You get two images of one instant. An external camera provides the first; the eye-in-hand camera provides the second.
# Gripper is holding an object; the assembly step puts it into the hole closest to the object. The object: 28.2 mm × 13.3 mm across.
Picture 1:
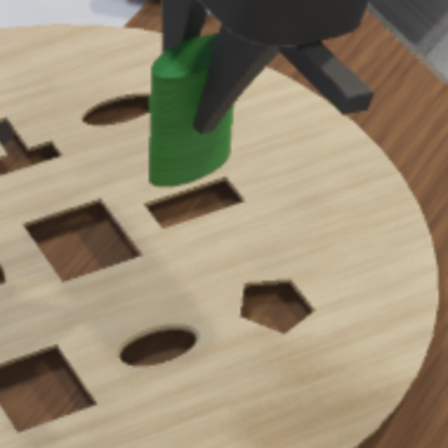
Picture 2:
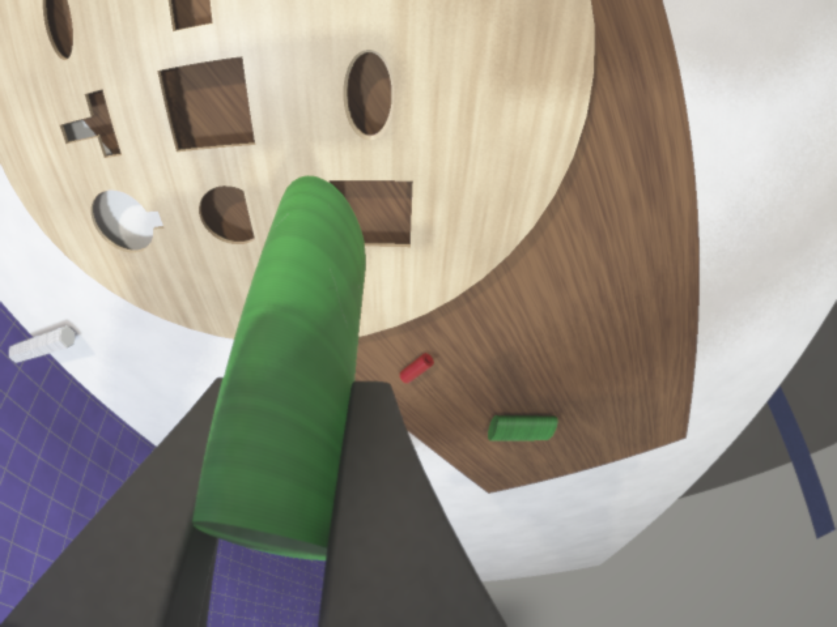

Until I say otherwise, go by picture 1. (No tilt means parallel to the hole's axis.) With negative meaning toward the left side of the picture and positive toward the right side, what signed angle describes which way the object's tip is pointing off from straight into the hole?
+4°
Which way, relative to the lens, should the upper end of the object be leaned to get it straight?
Away from the lens
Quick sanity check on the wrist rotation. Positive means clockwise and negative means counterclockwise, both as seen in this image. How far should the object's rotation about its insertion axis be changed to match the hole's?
2°
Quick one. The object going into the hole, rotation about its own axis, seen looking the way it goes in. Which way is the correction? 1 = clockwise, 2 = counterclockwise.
1
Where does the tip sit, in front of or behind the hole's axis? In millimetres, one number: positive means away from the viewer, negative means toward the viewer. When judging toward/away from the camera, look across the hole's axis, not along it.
0
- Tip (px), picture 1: (189, 165)
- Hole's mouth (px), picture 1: (158, 345)
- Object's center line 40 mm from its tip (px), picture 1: (194, 63)
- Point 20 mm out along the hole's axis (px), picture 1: (165, 304)
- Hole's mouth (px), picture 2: (369, 96)
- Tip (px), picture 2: (323, 250)
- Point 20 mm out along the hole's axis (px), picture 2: (362, 118)
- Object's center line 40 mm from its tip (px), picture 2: (279, 519)
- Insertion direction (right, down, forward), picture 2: [-0.01, -0.73, 0.68]
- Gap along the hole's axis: 80 mm
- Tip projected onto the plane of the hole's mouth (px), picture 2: (369, 93)
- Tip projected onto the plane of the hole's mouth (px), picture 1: (161, 344)
